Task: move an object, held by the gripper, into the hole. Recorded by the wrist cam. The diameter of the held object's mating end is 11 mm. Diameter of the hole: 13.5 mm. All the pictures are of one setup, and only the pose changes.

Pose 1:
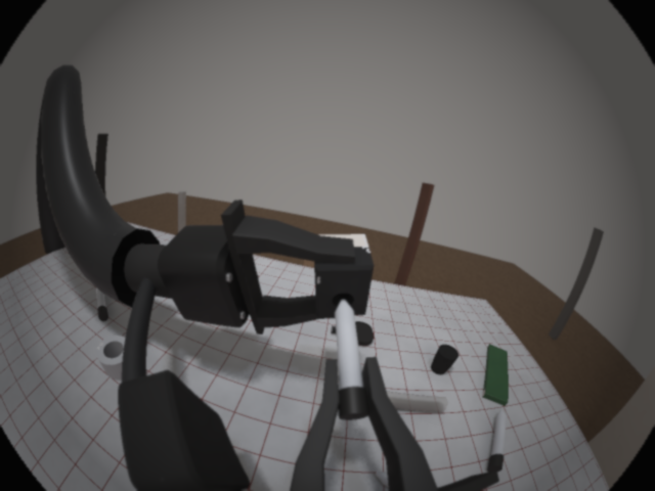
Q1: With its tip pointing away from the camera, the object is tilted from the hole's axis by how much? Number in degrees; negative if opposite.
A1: 0

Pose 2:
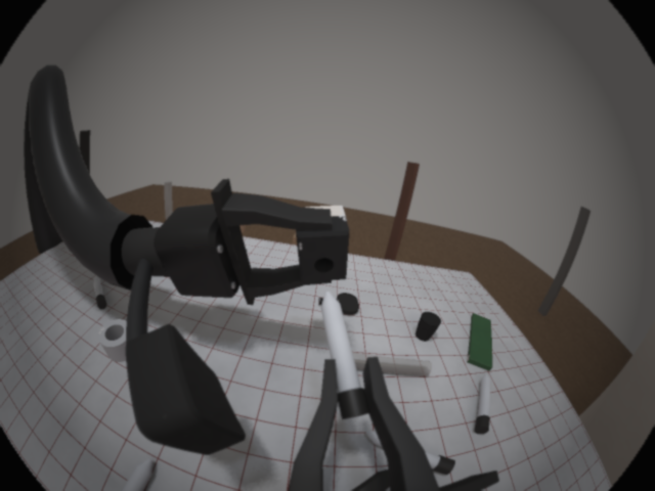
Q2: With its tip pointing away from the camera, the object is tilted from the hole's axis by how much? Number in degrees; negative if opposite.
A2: -7

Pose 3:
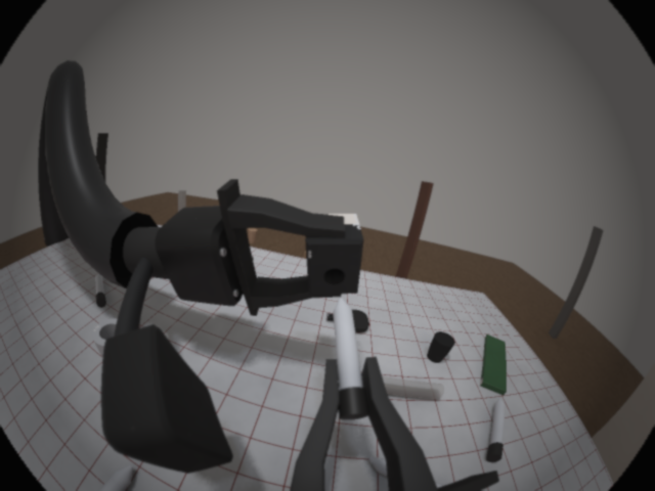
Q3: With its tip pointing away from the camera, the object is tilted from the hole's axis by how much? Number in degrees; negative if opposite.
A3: -2

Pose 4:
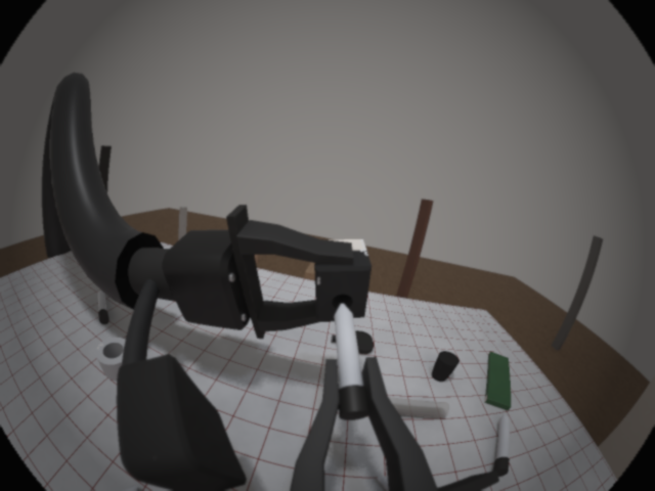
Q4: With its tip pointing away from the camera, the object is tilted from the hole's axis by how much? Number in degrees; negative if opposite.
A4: 0

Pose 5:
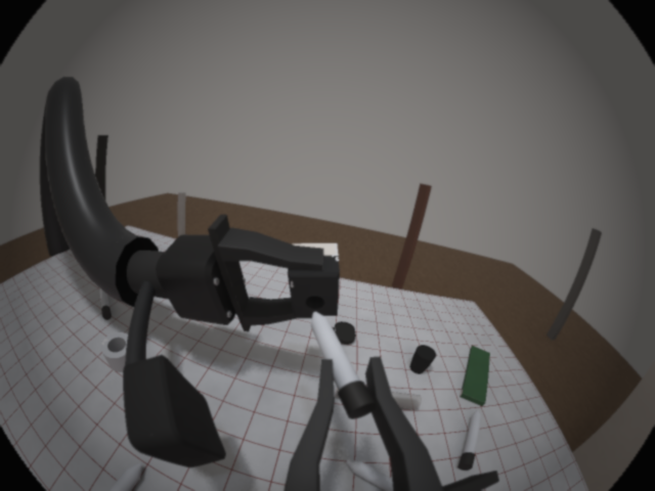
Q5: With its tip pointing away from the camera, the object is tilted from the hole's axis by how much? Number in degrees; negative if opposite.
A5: 11

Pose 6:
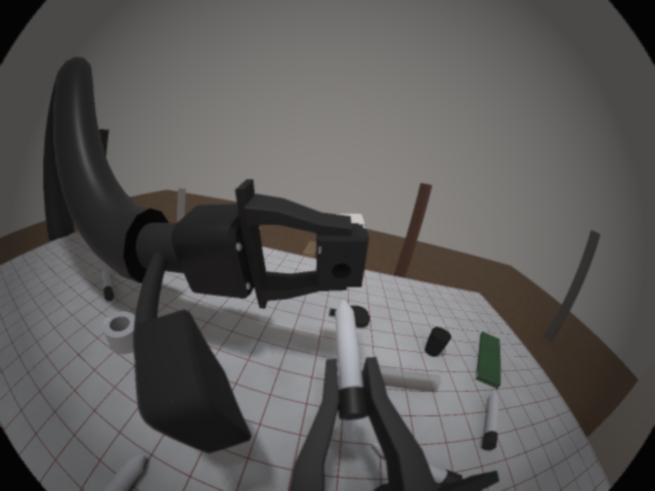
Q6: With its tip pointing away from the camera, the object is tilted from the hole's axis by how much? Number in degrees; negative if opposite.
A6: 0

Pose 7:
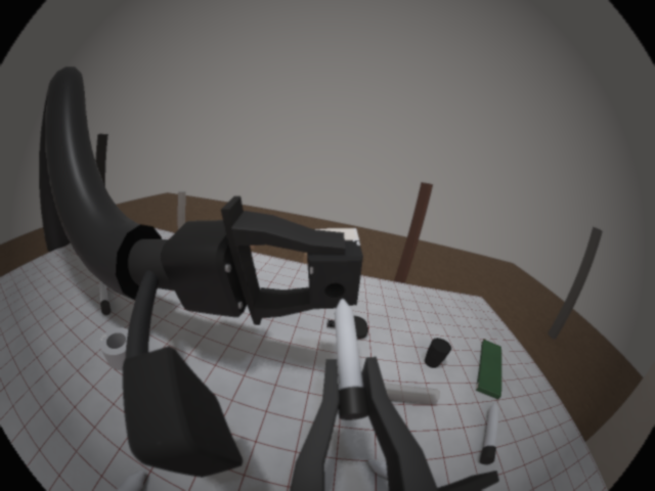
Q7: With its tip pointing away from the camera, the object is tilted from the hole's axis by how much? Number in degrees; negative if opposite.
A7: 0

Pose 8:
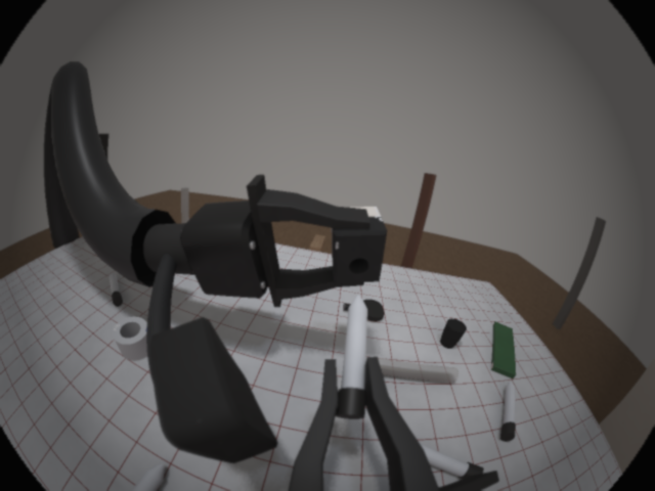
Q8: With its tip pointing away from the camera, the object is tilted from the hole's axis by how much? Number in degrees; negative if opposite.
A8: -1
